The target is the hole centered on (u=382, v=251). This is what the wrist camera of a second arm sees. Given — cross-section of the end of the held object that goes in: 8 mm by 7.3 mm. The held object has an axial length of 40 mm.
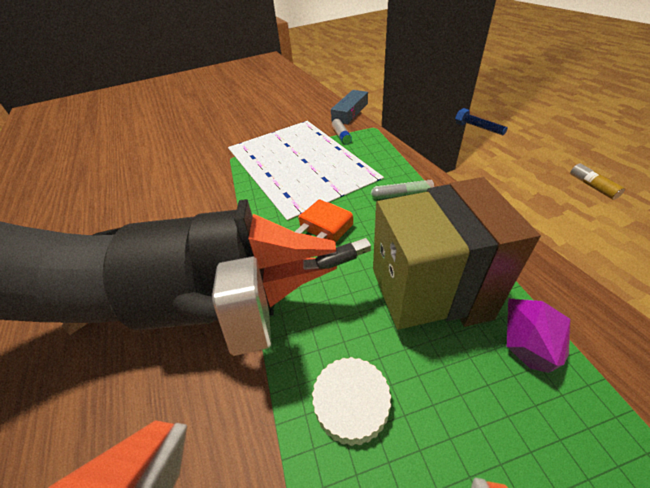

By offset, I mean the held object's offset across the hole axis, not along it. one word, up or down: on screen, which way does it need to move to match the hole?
down
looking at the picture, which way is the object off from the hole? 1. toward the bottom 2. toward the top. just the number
2
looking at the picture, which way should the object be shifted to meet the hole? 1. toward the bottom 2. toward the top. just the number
1
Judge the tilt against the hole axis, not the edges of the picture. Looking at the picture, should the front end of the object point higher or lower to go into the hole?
lower
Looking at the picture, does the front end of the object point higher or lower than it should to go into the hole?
higher
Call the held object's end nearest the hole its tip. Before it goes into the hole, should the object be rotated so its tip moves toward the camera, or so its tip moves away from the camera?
It should be rotated so its tip moves toward the camera.
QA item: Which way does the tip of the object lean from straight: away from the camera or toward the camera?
The tip leans 6.9° away from the camera.
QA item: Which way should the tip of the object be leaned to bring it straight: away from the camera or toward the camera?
The tip should be leaned 6.9° toward the camera.
